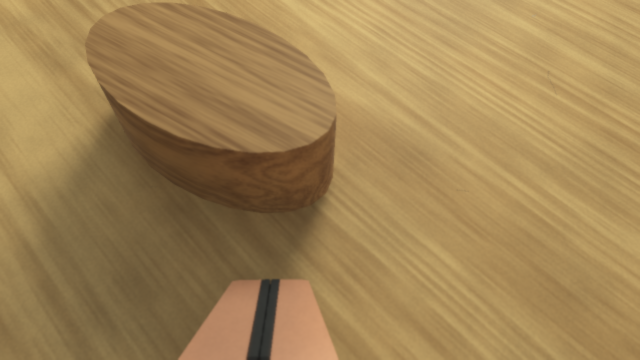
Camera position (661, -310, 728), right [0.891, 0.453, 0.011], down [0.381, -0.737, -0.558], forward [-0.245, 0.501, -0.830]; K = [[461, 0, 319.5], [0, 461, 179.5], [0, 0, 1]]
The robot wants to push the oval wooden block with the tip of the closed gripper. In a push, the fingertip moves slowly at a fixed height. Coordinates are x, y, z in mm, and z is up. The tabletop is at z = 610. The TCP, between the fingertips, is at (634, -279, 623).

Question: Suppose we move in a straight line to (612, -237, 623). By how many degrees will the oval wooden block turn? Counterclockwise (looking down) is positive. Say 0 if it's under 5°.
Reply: 15

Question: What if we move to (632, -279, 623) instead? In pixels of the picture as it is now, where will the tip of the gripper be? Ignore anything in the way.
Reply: (266, 283)

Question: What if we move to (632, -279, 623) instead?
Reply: (265, 282)
